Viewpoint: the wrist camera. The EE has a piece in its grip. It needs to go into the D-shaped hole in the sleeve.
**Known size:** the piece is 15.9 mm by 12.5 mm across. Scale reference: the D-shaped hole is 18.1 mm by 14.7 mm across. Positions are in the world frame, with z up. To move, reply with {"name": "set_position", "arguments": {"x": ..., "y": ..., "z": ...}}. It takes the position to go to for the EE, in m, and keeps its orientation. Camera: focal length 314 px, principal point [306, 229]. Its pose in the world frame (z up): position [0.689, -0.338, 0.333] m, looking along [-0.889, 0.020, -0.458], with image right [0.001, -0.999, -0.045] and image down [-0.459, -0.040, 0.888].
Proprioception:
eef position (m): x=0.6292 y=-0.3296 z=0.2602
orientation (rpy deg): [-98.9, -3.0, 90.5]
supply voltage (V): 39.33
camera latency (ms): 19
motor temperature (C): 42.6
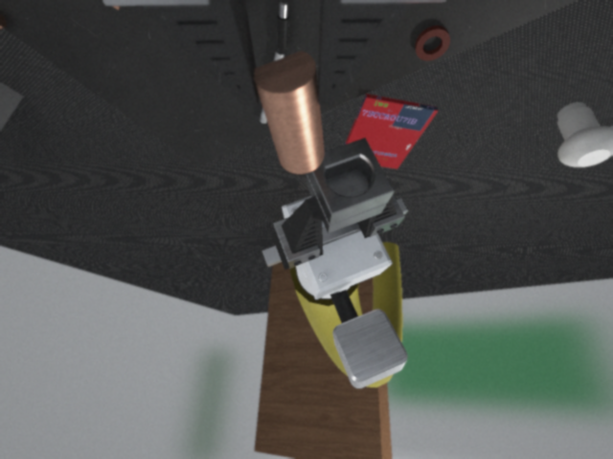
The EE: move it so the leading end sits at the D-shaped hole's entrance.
{"name": "set_position", "arguments": {"x": 0.6194, "y": -0.3475, "z": 0.2601}}
